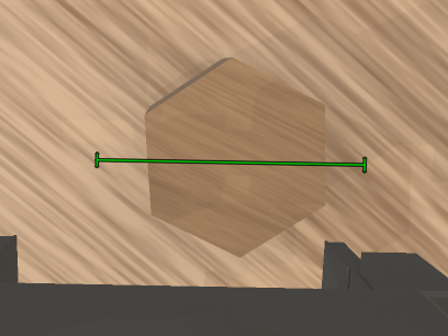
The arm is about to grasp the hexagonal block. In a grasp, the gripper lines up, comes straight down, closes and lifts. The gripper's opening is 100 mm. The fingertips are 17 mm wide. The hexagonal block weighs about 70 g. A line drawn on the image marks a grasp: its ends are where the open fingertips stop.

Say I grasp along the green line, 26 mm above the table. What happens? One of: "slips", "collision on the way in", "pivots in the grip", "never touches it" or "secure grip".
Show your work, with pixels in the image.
Open fingertips: (97, 160) and (364, 164)
Way in: clear.
The fingers overlap it by 8 mm from their tips.
Width at the pads: 63 mm
Once gripped, the pads press on it head-on.
Weight: about 70 g
Center of mass: (230, 151), 2 mm horizontally from the middle of where it's gripped
The pads can hold that.
Answer: secure grip
